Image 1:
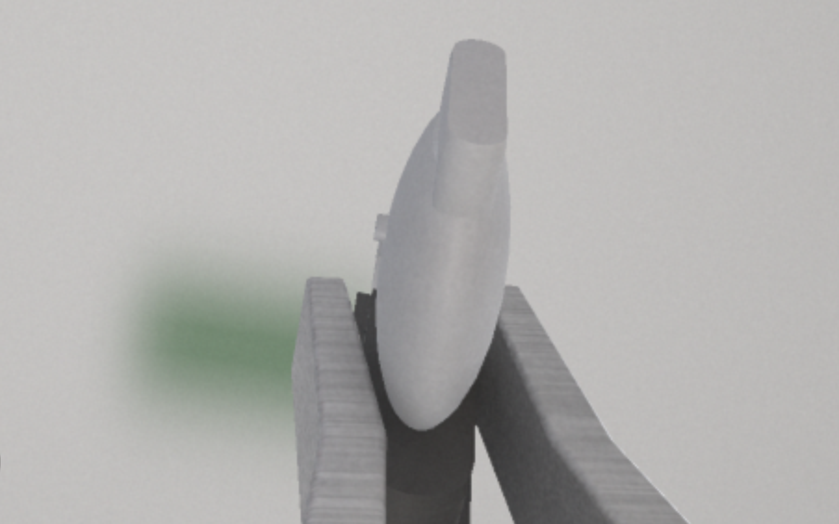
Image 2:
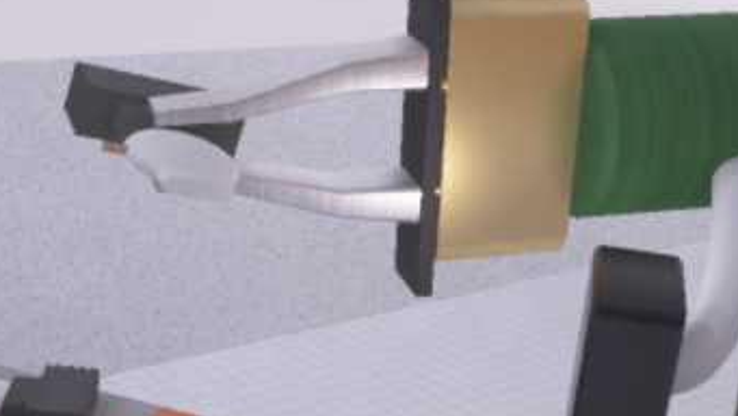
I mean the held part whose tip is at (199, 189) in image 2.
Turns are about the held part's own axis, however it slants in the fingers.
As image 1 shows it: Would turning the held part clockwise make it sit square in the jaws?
no

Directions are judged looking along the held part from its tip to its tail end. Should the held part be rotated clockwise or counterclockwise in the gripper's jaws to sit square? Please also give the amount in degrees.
counterclockwise, 16°

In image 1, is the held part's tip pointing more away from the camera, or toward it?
toward
